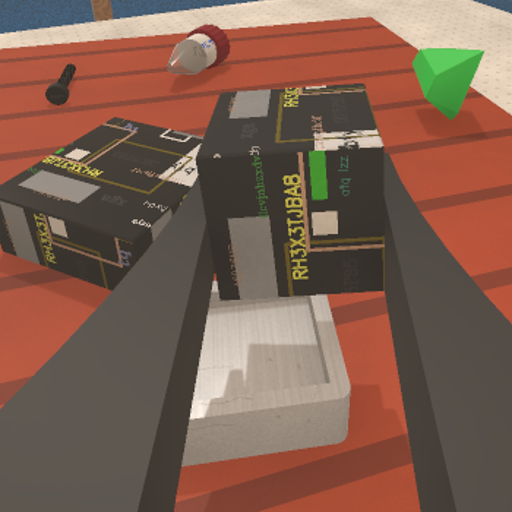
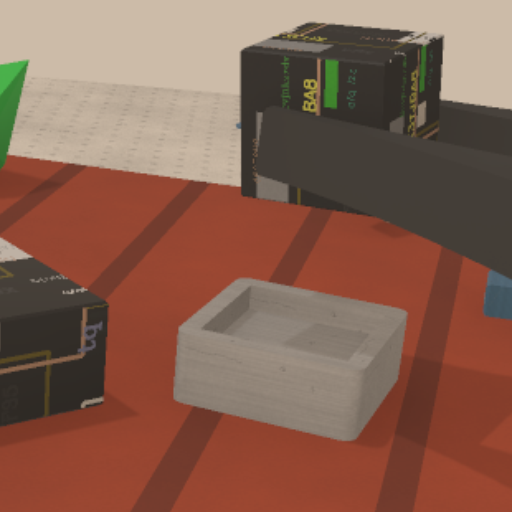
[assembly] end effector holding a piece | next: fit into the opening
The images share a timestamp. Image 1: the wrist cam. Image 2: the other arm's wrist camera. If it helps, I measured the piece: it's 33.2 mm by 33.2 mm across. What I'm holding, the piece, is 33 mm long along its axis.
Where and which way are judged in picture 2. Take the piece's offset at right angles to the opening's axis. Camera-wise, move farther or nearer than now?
Nearer

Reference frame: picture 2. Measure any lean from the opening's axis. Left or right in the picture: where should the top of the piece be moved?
Right

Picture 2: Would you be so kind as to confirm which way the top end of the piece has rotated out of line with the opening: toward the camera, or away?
Toward

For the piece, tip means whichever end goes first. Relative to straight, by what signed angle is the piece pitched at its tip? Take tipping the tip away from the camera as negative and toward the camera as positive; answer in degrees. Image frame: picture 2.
-2°

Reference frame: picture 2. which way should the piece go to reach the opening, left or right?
left
